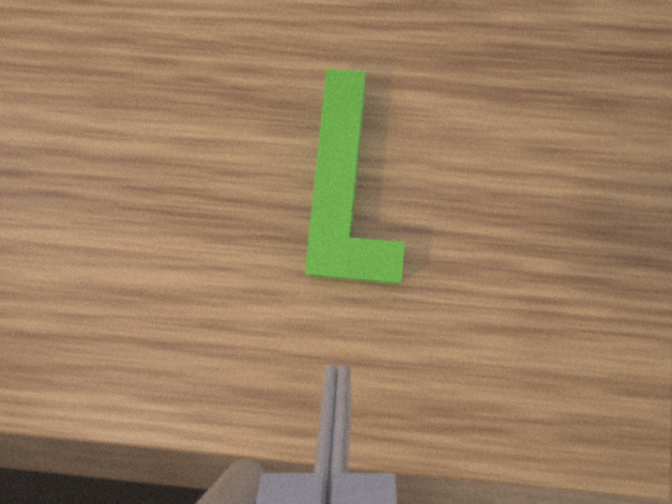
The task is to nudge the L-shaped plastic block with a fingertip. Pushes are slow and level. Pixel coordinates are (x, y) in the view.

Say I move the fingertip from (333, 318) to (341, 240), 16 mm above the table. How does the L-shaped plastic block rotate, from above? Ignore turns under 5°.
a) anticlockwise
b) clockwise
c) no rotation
c
